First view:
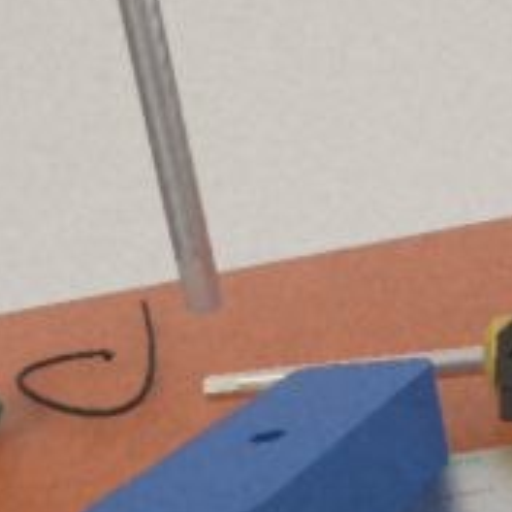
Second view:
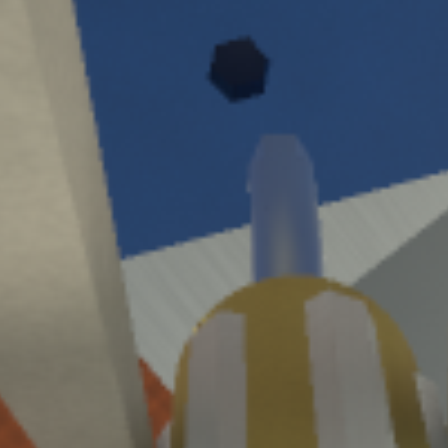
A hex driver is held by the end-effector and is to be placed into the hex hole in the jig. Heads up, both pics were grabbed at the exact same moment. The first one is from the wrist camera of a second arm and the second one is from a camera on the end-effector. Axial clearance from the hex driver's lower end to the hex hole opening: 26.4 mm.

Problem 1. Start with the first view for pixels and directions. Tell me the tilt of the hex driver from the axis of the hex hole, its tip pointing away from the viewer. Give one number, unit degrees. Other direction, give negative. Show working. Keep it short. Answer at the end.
If it were straight, the hex driver would be seen about 80° from end-on
It's seen about 80° from end-on
Its rear end leans 80 - 80 = 0°
So: 0

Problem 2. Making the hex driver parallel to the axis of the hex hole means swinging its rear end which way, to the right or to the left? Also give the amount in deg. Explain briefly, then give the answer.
Tip at (205, 308)
50 mm back along its center line: (145, 33)
If it were straight, that would be at (145, 33)
The difference has a component of 0.0 px to the left
At about 5.77 px/mm, that's 0.0 / 5.77 = 0.0 mm
Its rear end leans asin(0.0 / 50) = 0° that way
So: 0°

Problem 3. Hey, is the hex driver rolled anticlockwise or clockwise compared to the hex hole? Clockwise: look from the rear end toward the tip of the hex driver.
clockwise
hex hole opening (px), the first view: (267, 436)
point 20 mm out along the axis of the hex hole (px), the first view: (245, 334)
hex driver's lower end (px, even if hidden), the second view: (280, 161)
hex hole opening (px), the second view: (239, 69)
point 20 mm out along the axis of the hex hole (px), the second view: (239, 107)
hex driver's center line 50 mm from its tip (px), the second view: (290, 295)
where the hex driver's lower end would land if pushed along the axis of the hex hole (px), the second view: (276, 107)
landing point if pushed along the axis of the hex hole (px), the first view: (234, 443)
